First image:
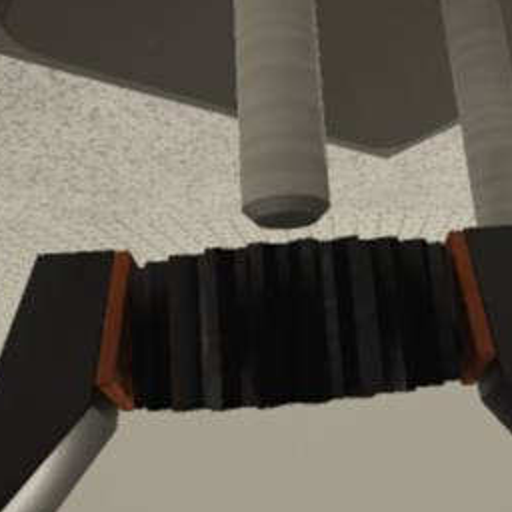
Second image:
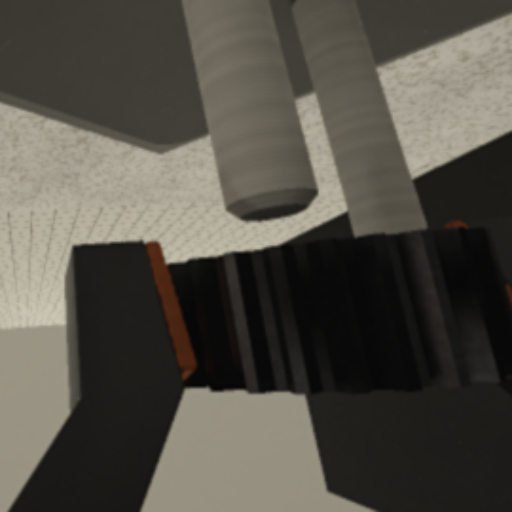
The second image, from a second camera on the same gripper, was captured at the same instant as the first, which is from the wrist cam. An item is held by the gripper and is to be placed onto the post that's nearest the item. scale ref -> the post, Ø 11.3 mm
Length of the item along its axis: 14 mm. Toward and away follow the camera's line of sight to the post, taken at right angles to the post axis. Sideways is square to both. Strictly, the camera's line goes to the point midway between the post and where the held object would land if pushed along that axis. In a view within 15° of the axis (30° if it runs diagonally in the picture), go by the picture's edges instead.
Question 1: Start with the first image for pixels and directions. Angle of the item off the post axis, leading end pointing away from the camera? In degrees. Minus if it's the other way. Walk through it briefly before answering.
If it were straight, the item would be seen about 78° from end-on
It's seen about 83° from end-on
Its rear end leans 83 - 78 = 5° further from the camera, so its leading end points nearer to the camera
Answer: -5
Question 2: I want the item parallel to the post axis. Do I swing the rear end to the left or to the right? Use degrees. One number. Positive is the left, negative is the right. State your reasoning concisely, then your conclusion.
Leading end at (292, 264)
10 mm back along its center line: (298, 351)
If it were straight, that would be at (297, 351)
The difference has a component of 1.6 px to the right
At about 8.78 px/mm, that's 1.6 / 8.78 = 0.2 mm
Its rear end leans asin(0.2 / 10) = 1° that way, so its leading end points to the left
Answer: 1
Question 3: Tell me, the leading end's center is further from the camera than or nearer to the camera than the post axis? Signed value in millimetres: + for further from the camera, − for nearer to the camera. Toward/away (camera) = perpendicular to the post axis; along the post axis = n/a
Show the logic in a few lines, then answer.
The first image: leading end at (292, 264), post at (286, 221)
The second image: leading end at (295, 254), post at (273, 213)
Let g be the gap along the axis, d the offset away from the first image's camera, and s the offset to the right in the first image
s ≈ 0.3 mm
In the first image it looks 5.2 mm out along the axis: 0.96 g + 0.28 d = 5.2
In the second image it looks 1.4 mm across the axis (right is positive): -0.52 d + 0.85 s = 1.4
Solving: g = 6.1 mm, d = -2.2 mm
Answer: -2.2
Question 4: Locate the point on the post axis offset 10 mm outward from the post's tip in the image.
(291, 301)
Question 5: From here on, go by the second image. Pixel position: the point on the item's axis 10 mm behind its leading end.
(312, 337)
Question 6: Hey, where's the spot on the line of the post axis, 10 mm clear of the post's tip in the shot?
(291, 289)
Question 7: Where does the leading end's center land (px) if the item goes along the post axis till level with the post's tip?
(284, 208)
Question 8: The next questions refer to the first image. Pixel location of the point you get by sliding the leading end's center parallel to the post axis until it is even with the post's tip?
(289, 215)
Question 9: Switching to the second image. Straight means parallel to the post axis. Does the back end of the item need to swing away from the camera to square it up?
No
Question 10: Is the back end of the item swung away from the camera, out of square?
Yes
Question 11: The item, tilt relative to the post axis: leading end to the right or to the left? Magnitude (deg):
2° right
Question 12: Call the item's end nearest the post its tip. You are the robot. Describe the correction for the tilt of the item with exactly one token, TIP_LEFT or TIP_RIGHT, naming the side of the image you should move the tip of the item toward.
TIP_LEFT
